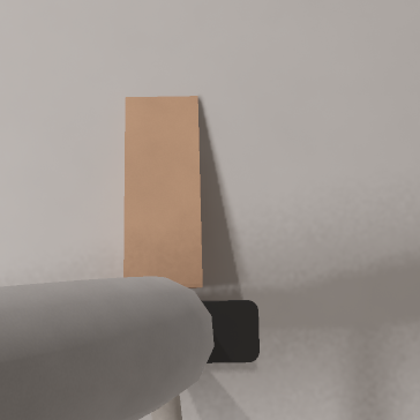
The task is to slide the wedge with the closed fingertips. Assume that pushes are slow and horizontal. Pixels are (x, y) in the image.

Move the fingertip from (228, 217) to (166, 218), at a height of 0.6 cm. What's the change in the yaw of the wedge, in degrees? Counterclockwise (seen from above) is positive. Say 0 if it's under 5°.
0
